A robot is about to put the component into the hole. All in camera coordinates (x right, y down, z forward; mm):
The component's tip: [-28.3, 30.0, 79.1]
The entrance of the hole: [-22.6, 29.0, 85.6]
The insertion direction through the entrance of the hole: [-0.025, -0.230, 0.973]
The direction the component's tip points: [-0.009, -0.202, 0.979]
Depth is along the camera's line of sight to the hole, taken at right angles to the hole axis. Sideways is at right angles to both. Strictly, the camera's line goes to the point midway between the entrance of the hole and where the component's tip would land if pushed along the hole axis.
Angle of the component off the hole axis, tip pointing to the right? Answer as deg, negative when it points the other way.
+1.6
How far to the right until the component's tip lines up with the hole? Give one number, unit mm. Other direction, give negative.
+5.5
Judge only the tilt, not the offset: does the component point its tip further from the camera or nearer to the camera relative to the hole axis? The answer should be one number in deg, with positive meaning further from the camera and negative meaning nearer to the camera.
+1.0
